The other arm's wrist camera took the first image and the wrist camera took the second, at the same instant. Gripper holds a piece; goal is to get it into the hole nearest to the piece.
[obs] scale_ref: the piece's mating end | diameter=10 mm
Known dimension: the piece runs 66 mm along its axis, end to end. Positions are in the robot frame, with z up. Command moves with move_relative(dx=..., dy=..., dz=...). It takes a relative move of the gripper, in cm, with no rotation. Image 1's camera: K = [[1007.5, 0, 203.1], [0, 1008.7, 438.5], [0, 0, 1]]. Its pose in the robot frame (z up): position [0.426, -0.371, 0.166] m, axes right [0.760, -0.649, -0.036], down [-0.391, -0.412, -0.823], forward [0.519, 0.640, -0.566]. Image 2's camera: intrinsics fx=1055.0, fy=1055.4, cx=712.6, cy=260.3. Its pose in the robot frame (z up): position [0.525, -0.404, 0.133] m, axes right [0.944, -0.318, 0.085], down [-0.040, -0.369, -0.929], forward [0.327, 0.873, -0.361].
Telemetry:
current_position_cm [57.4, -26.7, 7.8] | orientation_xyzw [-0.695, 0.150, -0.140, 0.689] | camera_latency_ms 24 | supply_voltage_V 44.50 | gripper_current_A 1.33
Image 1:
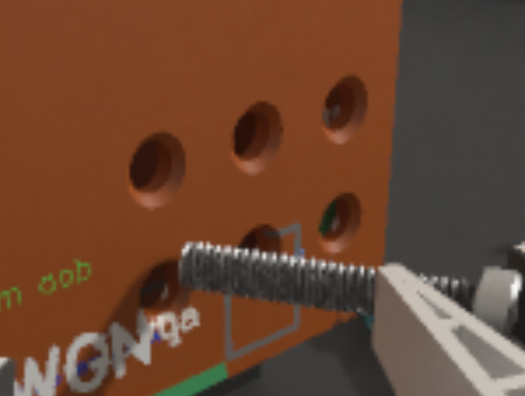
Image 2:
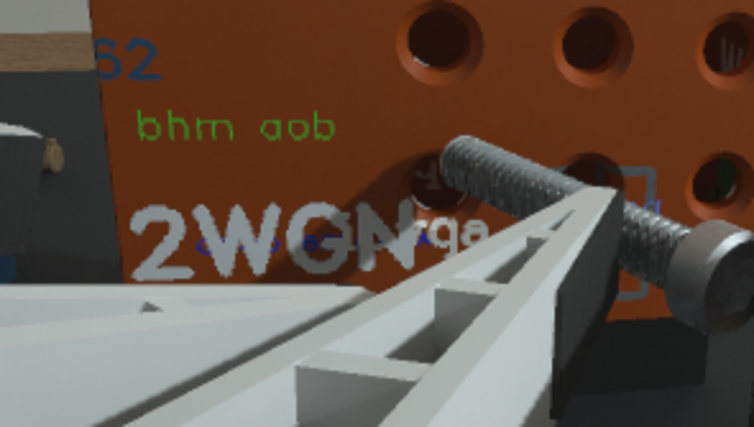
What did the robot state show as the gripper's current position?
[57.4, -26.7, 7.8]

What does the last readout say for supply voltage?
44.50 V
